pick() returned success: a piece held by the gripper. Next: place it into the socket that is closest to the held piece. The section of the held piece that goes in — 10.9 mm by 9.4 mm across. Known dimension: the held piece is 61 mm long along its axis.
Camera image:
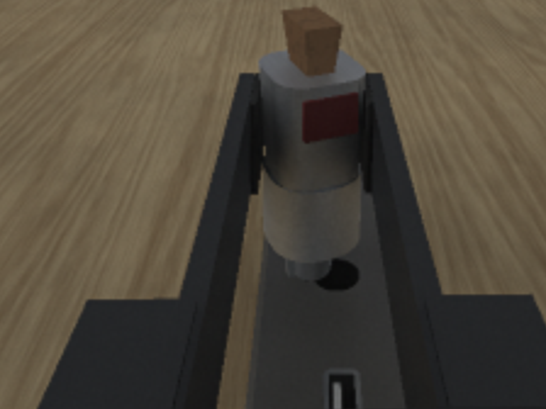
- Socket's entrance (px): x=336, y=274
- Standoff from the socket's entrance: 0 mm
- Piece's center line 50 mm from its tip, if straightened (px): x=311, y=65
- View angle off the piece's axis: 53°

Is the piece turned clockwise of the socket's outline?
No.

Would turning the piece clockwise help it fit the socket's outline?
Yes.

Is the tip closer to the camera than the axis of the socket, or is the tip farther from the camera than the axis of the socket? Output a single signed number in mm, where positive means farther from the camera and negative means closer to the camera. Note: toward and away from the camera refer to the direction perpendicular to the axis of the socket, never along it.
2
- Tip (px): x=311, y=267
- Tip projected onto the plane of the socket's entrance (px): x=311, y=268
